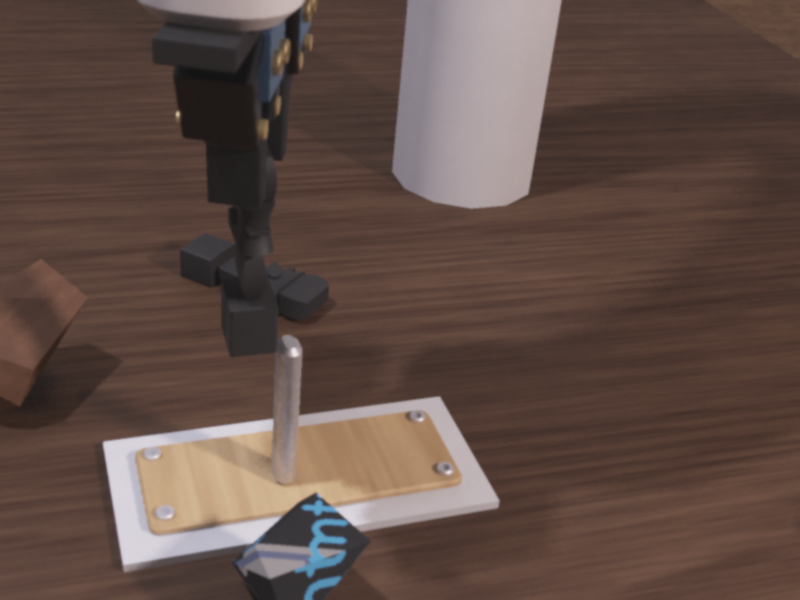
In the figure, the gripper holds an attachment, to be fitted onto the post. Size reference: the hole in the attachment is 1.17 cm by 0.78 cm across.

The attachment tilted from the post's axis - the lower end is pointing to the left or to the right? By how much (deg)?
0°
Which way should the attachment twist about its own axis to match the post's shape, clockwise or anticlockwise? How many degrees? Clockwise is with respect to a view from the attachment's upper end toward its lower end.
anticlockwise, 2°
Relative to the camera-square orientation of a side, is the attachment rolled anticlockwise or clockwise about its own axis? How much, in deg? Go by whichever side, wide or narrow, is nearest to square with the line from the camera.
anticlockwise, 11°
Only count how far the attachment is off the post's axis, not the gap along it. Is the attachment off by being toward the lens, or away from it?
Toward the lens, 1.8 mm.
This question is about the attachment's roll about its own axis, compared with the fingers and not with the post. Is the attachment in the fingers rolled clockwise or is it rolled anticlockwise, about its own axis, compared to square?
anticlockwise
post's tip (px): x=289, y=341
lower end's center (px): x=248, y=338
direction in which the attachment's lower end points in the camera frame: [-0.09, 0.84, 0.54]
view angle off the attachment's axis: 55°
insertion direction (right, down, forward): [-0.09, 0.84, 0.54]
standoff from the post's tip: 1.9 mm
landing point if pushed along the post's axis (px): x=248, y=343
